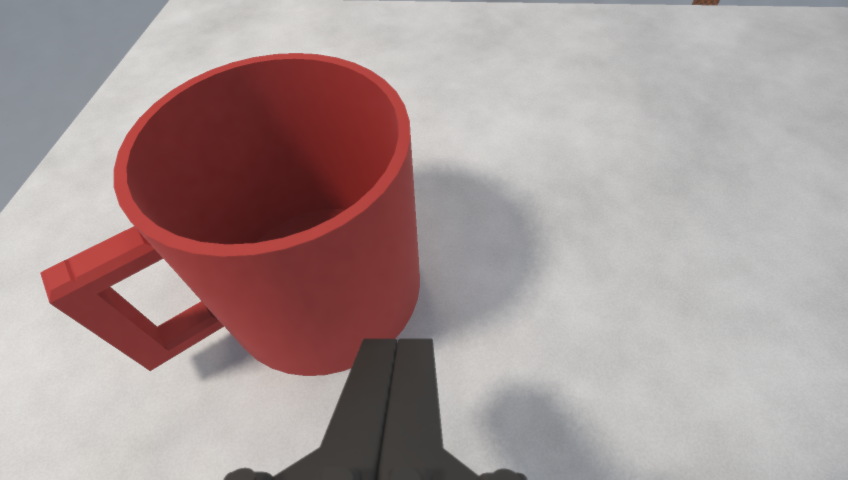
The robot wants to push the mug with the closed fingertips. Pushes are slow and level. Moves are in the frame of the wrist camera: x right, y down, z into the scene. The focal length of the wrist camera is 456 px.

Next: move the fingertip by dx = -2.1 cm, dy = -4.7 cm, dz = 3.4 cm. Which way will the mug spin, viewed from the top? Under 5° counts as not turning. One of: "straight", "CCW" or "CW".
CCW

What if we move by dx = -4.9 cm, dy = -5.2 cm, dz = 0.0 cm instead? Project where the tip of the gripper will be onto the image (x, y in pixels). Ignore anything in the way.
[208, 164]

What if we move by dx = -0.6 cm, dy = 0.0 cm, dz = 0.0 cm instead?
[373, 365]
